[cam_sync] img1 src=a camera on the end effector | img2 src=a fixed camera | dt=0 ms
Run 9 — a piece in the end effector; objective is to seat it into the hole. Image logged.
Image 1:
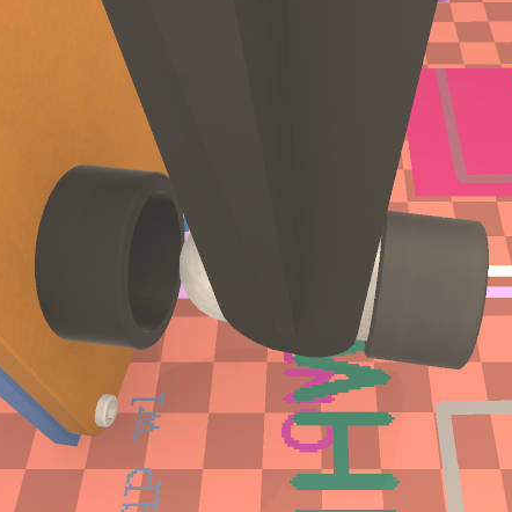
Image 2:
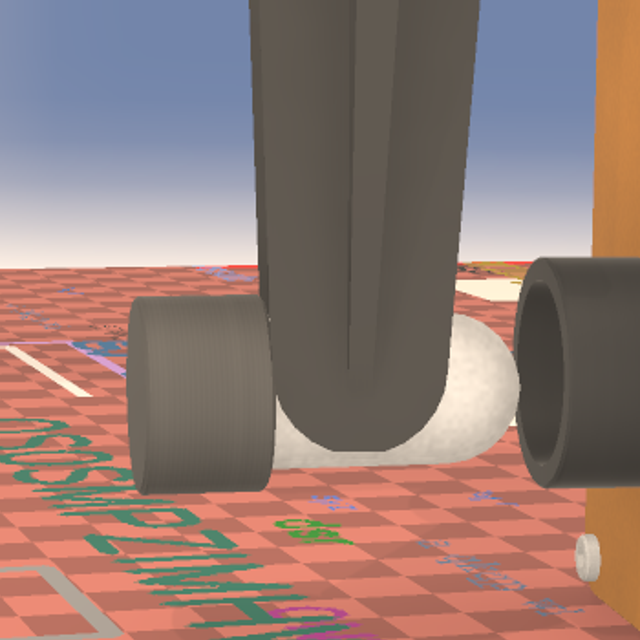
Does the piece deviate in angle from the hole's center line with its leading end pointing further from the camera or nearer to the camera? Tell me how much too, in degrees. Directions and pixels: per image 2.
0°

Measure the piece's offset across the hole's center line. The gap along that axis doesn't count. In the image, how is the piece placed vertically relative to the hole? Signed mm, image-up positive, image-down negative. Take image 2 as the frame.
-1.8 mm

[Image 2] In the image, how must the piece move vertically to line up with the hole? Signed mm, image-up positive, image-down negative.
+1.8 mm

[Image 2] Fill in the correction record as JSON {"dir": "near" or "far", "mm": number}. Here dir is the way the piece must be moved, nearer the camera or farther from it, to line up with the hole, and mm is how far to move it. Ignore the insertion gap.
{"dir": "far", "mm": 1.9}

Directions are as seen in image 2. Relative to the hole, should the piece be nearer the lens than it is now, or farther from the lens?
Farther

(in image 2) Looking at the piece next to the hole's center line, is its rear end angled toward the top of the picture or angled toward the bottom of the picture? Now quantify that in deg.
down, 1°

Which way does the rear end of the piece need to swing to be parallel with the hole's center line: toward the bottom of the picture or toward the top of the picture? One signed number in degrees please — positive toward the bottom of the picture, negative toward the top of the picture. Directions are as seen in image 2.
-1

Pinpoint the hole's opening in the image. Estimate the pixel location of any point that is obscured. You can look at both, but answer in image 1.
(157, 262)

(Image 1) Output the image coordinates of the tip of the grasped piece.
(182, 260)

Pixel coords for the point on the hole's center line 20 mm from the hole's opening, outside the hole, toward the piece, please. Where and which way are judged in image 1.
(268, 275)

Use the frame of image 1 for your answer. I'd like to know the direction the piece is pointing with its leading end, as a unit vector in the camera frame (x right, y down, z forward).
[-0.99, -0.13, 0.07]

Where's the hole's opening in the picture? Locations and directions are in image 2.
(539, 372)

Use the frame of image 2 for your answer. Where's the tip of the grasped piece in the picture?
(516, 385)

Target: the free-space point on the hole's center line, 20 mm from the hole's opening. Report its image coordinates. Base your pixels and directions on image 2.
(394, 373)

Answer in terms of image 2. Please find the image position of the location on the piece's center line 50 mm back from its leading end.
(143, 395)

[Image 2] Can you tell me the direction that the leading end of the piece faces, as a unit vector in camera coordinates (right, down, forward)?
[0.99, -0.01, 0.16]

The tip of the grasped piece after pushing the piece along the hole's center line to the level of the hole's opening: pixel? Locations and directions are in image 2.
(543, 385)

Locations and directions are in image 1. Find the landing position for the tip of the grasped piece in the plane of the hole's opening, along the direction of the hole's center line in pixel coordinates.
(162, 257)

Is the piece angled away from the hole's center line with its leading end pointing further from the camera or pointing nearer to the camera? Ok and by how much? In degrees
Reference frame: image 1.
nearer, 1°
